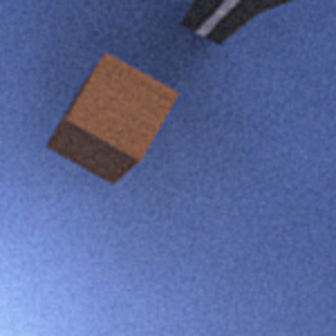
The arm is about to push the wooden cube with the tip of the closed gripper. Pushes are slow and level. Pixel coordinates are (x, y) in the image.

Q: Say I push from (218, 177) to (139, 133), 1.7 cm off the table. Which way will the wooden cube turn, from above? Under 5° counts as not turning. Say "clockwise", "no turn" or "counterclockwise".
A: no turn

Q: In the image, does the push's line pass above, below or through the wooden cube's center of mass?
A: Through it

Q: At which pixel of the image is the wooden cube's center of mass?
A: (109, 120)

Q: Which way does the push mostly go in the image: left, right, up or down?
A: left
